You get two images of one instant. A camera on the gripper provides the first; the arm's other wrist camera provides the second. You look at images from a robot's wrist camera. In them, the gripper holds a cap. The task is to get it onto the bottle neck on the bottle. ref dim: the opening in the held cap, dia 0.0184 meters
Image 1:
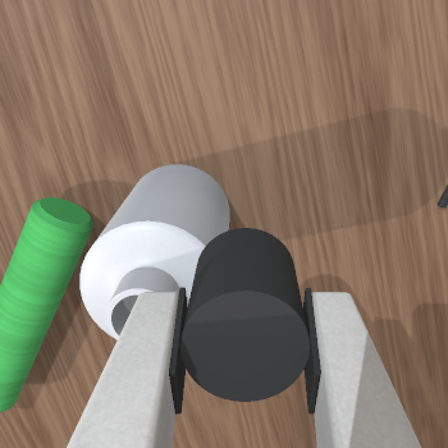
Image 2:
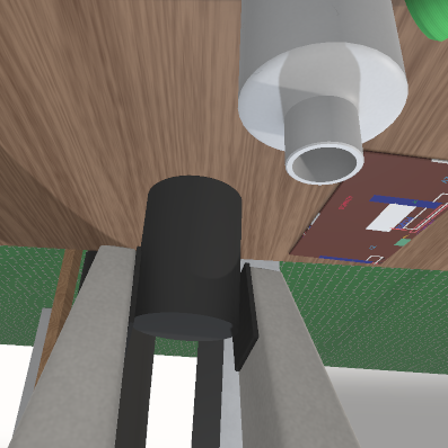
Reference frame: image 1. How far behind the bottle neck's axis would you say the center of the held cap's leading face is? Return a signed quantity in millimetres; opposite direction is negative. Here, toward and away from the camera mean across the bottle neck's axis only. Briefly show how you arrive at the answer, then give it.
Image 1: leading end at (245, 273), bottle neck at (139, 320)
Image 2: leading end at (194, 200), bottle neck at (323, 165)
Let g be the gap along the axis, d the offset away from image 1's camera, and s the offset to the right in image 1
s ≈ 21.9 mm
In image 1 it looks -17.0 mm out along the axis: 0.53 g + 0.84 d - 0.13 s = -17.0
In image 2 it looks 5.4 mm out along the axis: 0.83 g - 0.42 d - 0.36 s = 5.4
Solving: g = 5.7 mm, d = -20.4 mm
Answer: -20.4
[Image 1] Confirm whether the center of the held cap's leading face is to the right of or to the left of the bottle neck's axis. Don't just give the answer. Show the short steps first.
Leading end at (245, 273), bottle neck at (139, 320)
Gap along the axis ≈ 5.5 mm
Pushed straight on, it lands at (245, 263)
Its miss has a component of 91.8 px to the right
Scale that way ≈ 4.2 px/mm
Offset = 91.8 / 4.2 = 21.9 mm
Answer: right
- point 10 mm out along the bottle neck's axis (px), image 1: (131, 342)
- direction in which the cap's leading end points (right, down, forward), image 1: [-0.02, -0.35, 0.94]
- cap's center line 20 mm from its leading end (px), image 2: (188, 280)
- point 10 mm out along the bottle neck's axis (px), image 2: (326, 204)
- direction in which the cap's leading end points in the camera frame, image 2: [0.07, -0.87, 0.49]
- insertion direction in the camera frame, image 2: [0.07, -0.87, 0.49]
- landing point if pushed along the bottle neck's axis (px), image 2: (196, 180)
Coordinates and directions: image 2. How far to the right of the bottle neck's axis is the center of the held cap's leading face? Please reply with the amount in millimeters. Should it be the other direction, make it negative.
-29.2
